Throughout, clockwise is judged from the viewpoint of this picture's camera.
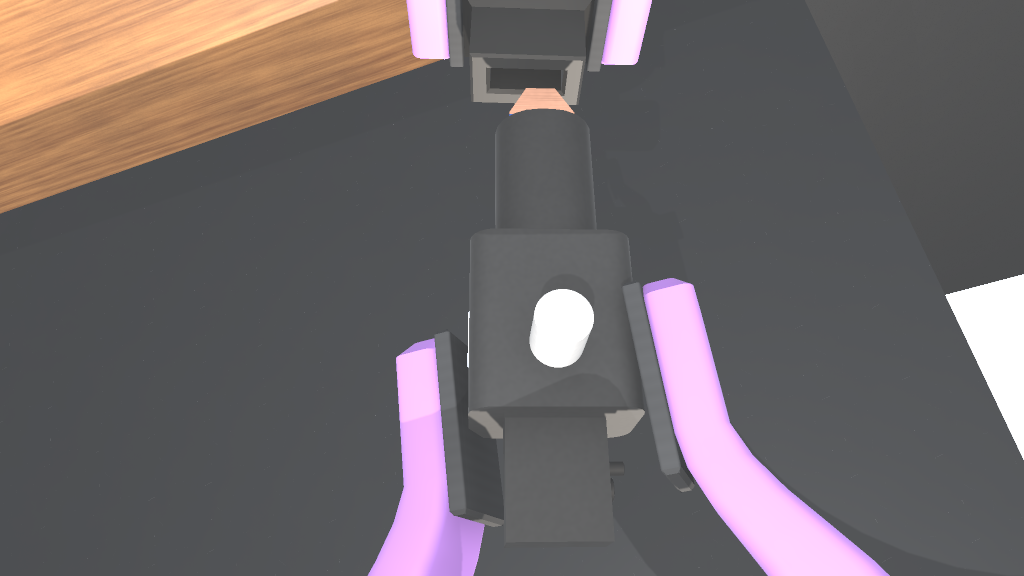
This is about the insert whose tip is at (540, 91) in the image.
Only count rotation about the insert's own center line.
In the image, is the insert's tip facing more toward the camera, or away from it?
Away
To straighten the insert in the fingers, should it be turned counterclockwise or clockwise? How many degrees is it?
Counterclockwise, 22 degrees
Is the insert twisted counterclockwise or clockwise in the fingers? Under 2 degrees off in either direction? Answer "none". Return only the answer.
Clockwise
